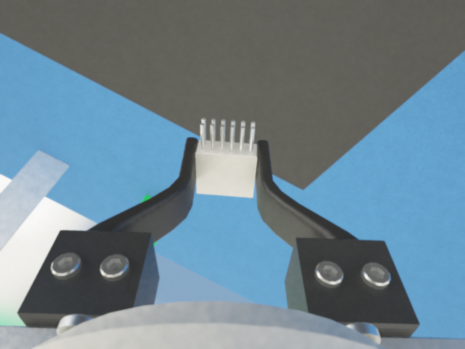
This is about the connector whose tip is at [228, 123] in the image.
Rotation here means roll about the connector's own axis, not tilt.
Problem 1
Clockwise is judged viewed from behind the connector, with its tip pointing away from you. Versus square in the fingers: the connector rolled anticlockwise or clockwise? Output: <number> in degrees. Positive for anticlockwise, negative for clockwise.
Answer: 3

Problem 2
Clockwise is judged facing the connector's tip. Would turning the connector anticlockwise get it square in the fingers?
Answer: yes
